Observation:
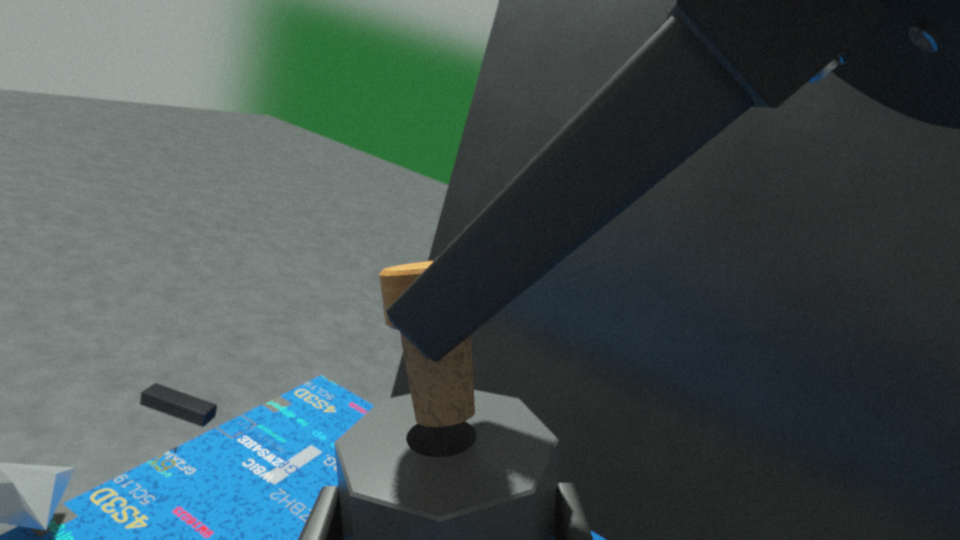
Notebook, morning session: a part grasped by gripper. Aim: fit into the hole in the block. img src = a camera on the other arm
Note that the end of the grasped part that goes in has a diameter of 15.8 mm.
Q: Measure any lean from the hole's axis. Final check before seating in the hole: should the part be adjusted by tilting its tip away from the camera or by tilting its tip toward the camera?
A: It should be adjusted by tilting its tip 12° away from the camera.

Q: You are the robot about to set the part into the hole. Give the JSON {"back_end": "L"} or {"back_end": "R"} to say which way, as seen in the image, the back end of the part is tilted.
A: {"back_end": "L"}

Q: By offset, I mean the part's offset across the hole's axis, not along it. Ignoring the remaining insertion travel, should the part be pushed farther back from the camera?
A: No.

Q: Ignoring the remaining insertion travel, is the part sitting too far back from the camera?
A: Yes.

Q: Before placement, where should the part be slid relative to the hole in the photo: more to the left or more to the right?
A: It should be slid more to the left.
